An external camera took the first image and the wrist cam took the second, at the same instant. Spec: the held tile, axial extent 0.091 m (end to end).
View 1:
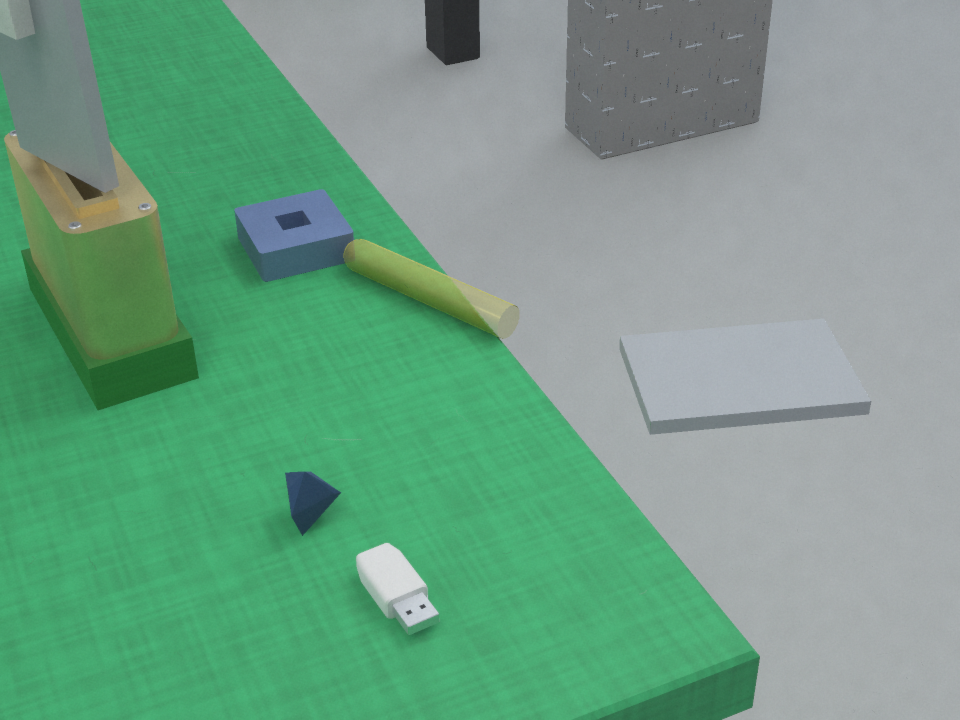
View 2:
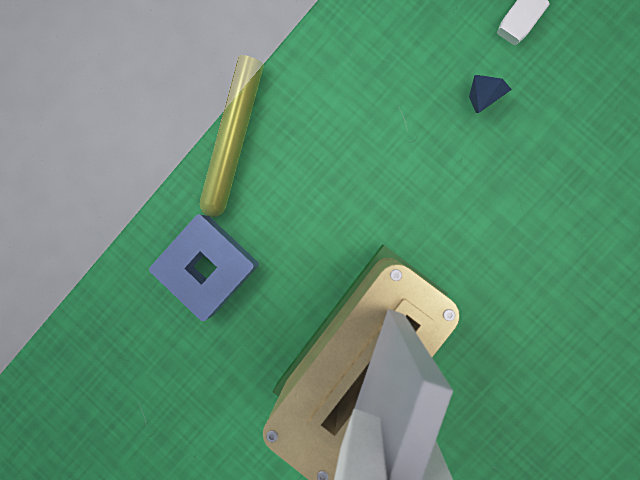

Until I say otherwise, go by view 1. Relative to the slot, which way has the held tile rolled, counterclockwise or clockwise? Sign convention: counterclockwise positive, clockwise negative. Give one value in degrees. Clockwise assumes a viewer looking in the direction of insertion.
19
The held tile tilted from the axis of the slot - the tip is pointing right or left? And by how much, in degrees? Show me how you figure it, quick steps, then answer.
Tip at (68, 166)
50 mm back along its center line: (41, 52)
If it were straight, that would be at (44, 51)
The difference has a component of 2.9 px left
At about 2.68 px/mm, that's 2.9 / 2.68 = 1.1 mm
Its back end leans asin(1.1 / 50) = 1° that way, so its tip points right
Answer: Right, 1°
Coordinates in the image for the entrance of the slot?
(71, 166)
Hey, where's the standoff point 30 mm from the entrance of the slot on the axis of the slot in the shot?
(57, 99)
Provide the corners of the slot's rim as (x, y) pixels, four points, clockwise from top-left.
(42, 139), (60, 134), (103, 195), (84, 200)
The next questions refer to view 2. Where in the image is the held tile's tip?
(373, 377)
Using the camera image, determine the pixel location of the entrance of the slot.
(370, 375)
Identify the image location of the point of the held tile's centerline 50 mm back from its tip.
(382, 429)
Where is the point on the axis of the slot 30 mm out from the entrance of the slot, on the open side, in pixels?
(372, 401)
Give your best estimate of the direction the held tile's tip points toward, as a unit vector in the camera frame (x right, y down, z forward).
[0.06, -0.03, 1.00]
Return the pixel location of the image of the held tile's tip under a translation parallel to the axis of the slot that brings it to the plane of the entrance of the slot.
(373, 377)
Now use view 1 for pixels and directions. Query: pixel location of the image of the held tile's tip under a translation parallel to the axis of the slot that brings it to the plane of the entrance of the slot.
(68, 167)
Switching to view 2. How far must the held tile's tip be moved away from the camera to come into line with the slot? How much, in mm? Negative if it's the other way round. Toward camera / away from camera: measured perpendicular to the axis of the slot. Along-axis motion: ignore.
-0.7
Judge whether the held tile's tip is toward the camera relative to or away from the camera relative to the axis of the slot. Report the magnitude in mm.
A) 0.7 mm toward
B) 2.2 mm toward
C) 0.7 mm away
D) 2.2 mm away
C
